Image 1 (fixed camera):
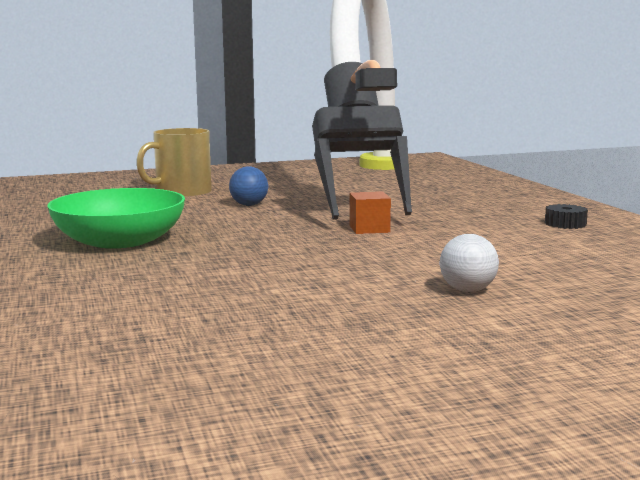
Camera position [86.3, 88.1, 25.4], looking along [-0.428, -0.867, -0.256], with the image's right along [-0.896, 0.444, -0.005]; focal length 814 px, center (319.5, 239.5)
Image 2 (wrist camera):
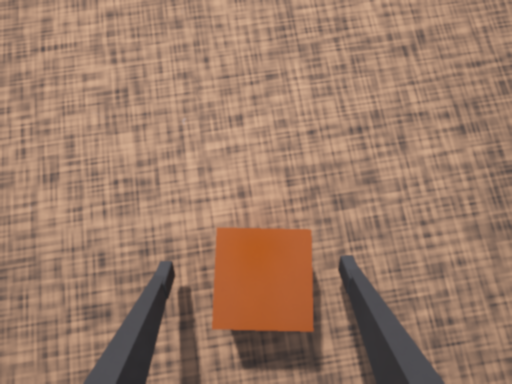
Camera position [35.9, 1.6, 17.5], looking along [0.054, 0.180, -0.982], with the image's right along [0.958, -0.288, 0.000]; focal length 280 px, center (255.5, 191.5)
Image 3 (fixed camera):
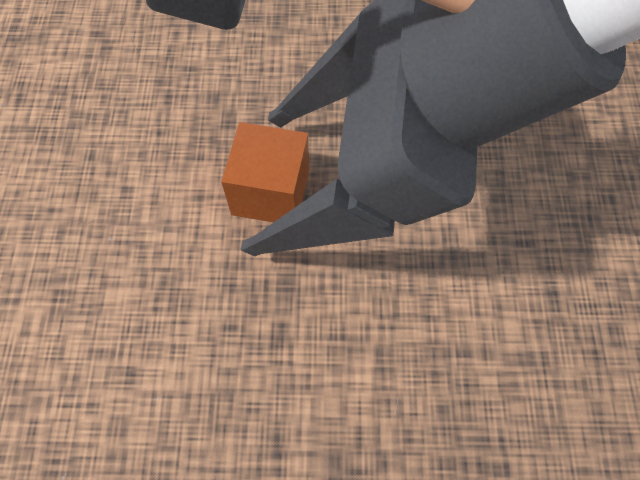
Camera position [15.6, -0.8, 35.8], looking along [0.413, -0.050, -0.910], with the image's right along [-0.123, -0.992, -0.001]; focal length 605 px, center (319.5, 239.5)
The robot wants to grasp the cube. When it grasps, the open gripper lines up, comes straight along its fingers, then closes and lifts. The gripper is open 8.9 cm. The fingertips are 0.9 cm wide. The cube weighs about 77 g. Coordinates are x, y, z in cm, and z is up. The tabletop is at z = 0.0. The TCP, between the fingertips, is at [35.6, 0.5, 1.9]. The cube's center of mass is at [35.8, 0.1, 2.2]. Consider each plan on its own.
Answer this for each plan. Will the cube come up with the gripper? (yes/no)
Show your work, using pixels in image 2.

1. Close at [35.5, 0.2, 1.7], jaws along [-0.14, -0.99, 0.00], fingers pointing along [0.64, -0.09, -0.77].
Open fingertips: [245, 192] and [270, 360]
Their height above the table: 1.7 cm
Way in: clear.
The fingers overlap it by 3.5 cm from their tips.
Width at the pads: 4.7 cm
Once gripped, the pads press on it about 10° from head-on.
Weight: about 77 g
Center of mass: [262, 272]
The pads can hold that.
Answer: yes

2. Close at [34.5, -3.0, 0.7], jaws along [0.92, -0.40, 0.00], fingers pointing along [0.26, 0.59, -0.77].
Open fingertips: [176, 322] and [335, 342]
Their height above the table: 0.7 cm
Way in: clear.
Between the pads: nothing. They close 0.8 cm to the side of it.
Answer: no

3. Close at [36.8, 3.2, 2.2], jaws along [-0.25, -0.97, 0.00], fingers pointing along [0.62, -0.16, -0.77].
Open fingertips: [260, 135] and [267, 297]
Their height above the table: 2.2 cm
Way in: a finger hits the cube at [213, 323].
Answer: no

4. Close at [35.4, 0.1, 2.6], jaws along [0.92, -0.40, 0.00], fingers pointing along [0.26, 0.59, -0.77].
Open fingertips: [169, 264] and [342, 286]
Their height above the table: 2.6 cm
Way in: clear.
The fingers overlap it by 2.7 cm from their tips.
Width at the pads: 4.4 cm
Once gripped, the pads press on it head-on.
Weight: about 77 g
Center of mass: [262, 272]
The pads can hold that.
Answer: yes

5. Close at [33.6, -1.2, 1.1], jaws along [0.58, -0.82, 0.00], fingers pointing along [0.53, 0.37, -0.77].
Open fingertips: [171, 256] and [297, 361]
Their height above the table: 1.1 cm
Way in: clear.
The fingers overlap it by 1.3 cm from their tips.
They meet a corner or a slope.
That's too steep for friction to hold.
Answer: no

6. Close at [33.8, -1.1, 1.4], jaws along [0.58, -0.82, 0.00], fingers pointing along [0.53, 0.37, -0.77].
Open fingertips: [172, 252] and [300, 359]
Their height above the table: 1.4 cm
Way in: clear.
The fingers overlap it by 1.7 cm from their tips.
They meet a corner or a slope.
That's too steep for friction to hold.
Answer: no

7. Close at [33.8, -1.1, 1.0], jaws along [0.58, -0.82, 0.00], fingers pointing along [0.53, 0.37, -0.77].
Open fingertips: [175, 252] and [299, 356]
Their height above the table: 1.0 cm
Way in: clear.
The fingers overlap it by 1.6 cm from their tips.
They meet a corner or a slope.
That's too steep for friction to hold.
Answer: no

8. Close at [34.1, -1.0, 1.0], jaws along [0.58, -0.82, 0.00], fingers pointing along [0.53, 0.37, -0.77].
Open fingertips: [179, 249] and [304, 353]
Their height above the table: 1.0 cm
Way in: clear.
The fingers overlap it by 2.2 cm from their tips.
They only catch its edge, so the first finger pushes it aside.
Answer: no
